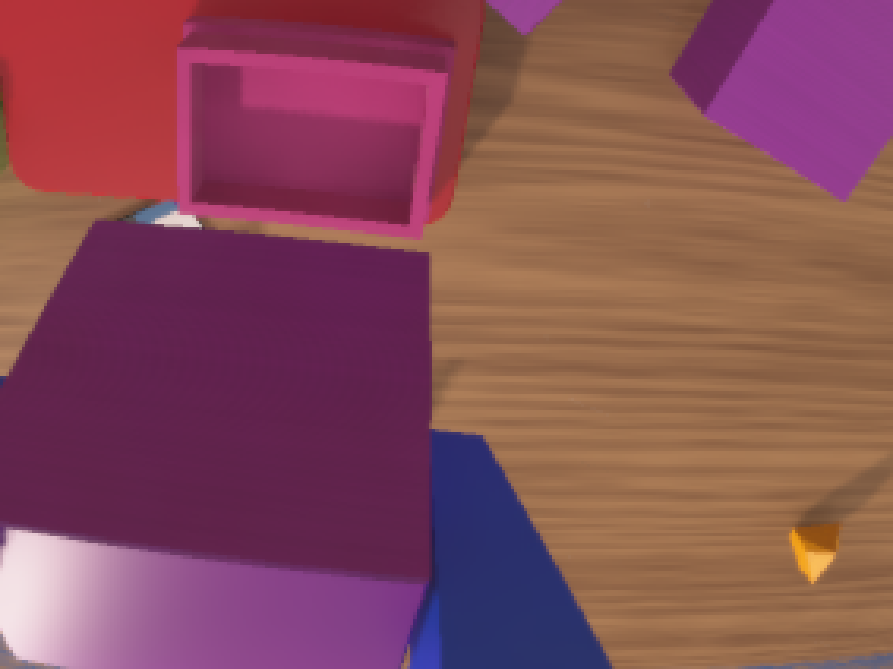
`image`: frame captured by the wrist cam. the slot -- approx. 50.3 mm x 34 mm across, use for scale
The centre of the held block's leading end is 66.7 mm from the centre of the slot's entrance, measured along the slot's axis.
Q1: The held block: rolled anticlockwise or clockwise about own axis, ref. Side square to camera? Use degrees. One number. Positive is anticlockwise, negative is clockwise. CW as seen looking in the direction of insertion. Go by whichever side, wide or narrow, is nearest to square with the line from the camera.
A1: 10.3

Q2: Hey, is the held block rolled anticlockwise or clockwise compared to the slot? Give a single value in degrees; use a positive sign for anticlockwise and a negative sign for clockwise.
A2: -0.3

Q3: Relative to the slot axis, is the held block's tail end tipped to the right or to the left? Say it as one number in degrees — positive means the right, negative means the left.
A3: 1.3

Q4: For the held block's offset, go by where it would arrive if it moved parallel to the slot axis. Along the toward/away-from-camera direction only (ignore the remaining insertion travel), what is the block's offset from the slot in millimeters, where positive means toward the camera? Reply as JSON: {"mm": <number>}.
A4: {"mm": 1}

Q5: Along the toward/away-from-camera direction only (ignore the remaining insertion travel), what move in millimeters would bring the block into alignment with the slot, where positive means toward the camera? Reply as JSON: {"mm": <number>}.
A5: {"mm": -1}

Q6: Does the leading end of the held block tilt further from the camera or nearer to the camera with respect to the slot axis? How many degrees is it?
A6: Nearer, 3.2°

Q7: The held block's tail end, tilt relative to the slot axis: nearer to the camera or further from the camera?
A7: Further

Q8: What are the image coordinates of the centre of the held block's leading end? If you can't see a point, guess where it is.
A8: (257, 318)

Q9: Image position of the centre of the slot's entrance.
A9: (303, 145)

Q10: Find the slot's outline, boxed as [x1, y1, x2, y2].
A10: [190, 62, 429, 225]

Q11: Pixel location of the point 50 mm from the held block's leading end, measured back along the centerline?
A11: (186, 618)

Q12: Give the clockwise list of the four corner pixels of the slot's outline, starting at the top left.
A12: (190, 62), (429, 85), (409, 225), (191, 202)

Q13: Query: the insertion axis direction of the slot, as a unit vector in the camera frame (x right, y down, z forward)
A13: [0.07, -0.65, 0.75]

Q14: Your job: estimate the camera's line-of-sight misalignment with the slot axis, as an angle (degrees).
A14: 24.1°

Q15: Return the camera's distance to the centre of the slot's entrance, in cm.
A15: 17.7 cm

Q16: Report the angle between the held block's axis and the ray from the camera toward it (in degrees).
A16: 40.1°

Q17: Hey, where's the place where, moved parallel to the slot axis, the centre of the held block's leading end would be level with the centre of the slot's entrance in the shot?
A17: (311, 141)

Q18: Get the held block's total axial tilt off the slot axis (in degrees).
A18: 3.5°
